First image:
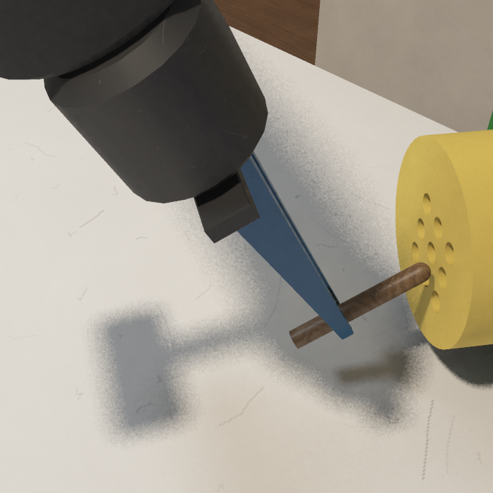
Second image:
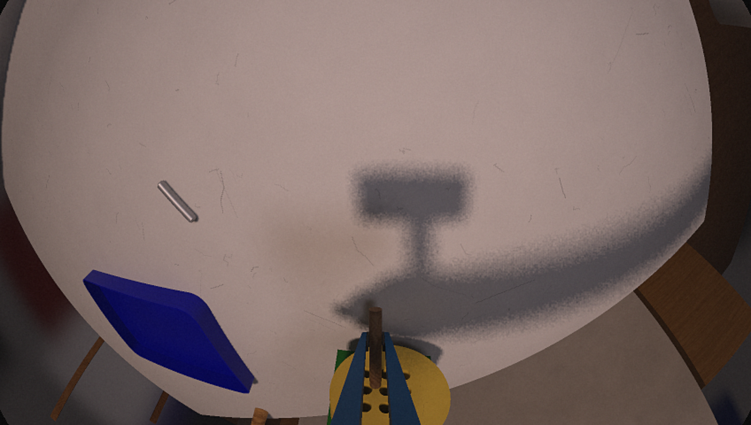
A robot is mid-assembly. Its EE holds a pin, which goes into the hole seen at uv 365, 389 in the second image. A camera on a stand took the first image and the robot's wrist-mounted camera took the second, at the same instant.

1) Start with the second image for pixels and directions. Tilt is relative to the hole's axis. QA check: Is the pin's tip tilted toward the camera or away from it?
The tip is tilted 26° toward the camera.
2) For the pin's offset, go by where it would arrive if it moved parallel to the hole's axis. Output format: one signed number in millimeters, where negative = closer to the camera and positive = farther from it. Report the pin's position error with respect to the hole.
1.3
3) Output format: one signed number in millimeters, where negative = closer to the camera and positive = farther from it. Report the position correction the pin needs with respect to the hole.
-1.3
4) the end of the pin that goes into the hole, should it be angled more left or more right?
left
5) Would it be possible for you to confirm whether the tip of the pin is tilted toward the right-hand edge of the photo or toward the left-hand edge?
It is tilted toward the right-hand edge.
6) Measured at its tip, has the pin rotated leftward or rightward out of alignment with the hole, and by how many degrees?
Rightward, 11°
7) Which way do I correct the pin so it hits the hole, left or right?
left
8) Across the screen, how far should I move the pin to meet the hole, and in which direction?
6.2 mm to the left
